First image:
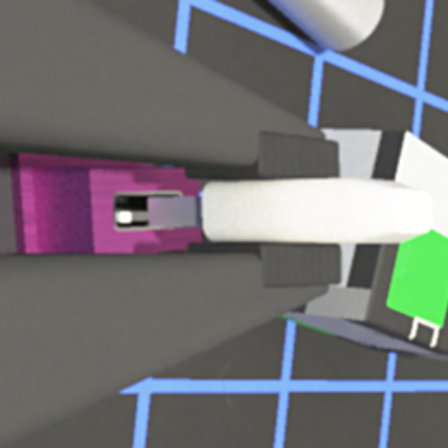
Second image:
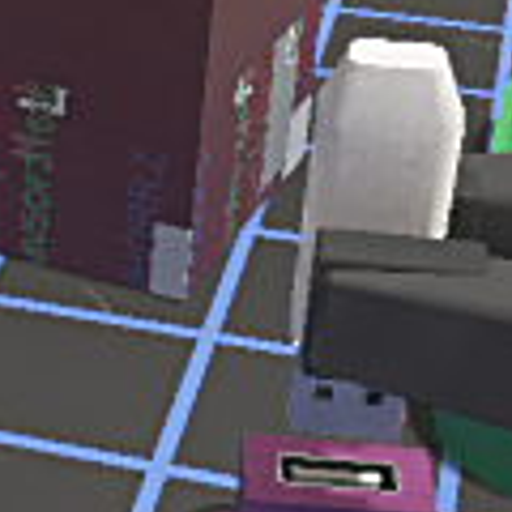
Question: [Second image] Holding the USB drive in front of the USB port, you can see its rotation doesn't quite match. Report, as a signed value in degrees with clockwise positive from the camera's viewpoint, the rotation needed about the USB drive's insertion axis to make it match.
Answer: -4 degrees
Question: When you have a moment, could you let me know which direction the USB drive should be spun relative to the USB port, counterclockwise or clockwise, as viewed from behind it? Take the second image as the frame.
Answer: Counterclockwise
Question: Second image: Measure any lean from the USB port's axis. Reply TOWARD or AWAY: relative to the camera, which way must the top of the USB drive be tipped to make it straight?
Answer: AWAY
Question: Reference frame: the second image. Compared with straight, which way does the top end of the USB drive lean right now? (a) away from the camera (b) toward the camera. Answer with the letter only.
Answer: b
